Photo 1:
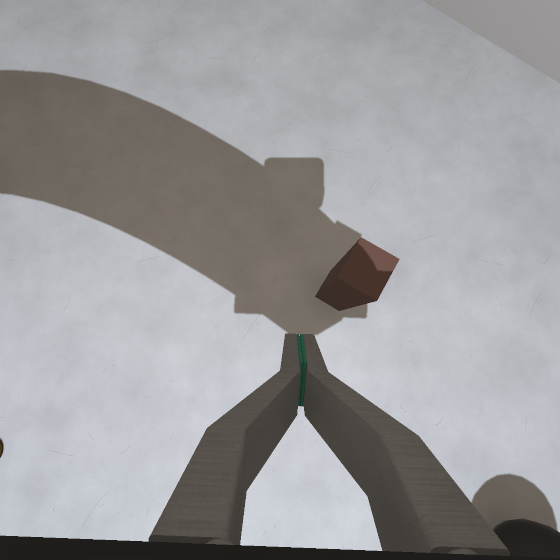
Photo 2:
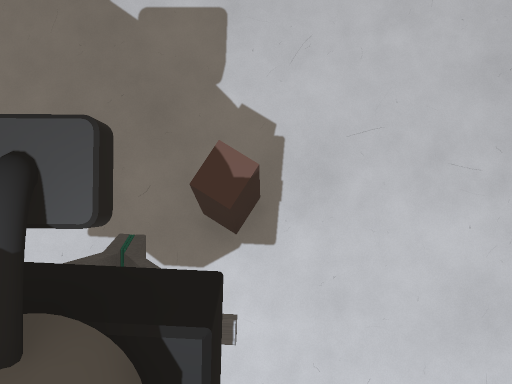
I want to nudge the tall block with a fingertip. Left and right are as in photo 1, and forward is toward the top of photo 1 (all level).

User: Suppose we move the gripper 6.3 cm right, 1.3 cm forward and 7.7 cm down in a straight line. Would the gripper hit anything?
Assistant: No.
